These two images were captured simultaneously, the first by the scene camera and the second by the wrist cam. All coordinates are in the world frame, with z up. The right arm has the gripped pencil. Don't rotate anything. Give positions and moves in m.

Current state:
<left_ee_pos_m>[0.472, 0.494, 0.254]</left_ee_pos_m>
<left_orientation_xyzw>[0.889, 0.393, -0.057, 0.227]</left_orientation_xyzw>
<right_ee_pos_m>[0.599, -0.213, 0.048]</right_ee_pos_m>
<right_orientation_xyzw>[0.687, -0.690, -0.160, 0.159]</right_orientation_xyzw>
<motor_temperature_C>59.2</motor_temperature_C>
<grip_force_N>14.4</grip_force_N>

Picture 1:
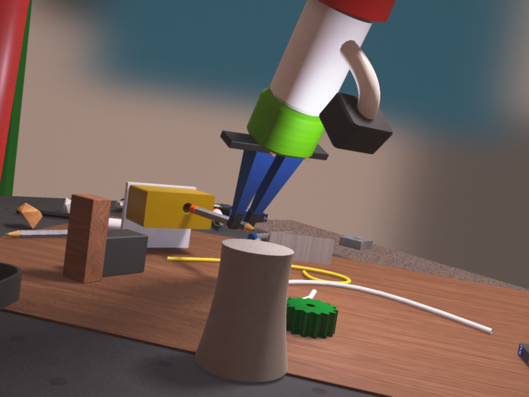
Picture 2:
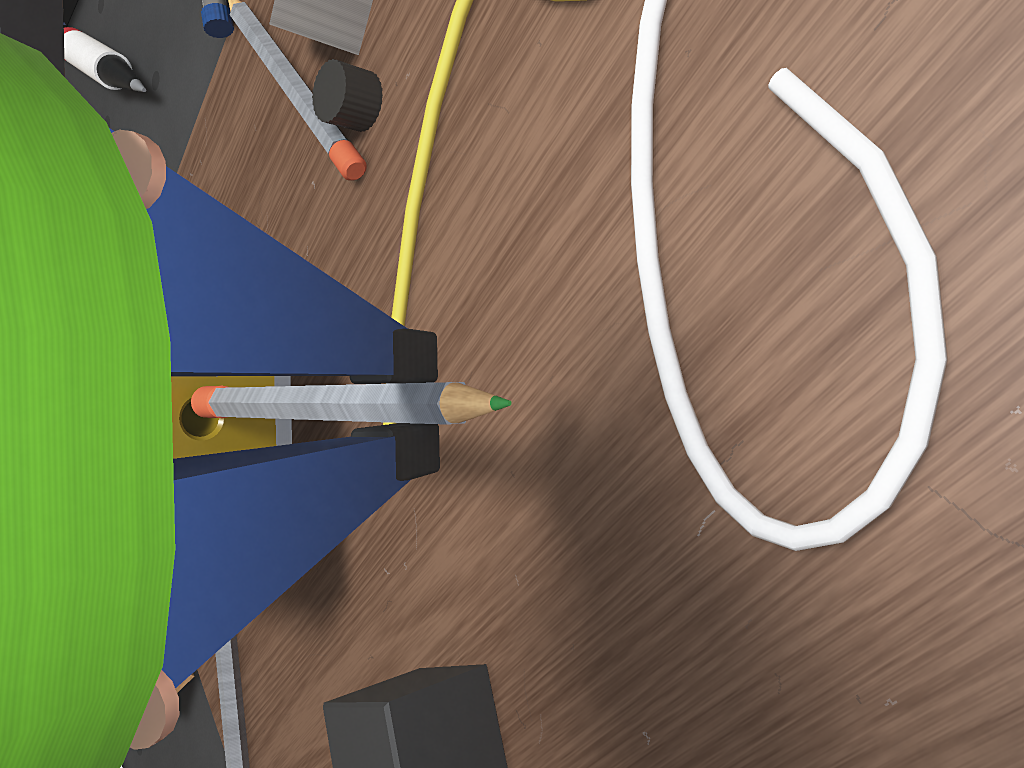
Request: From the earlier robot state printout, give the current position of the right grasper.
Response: [0.599, -0.213, 0.048]
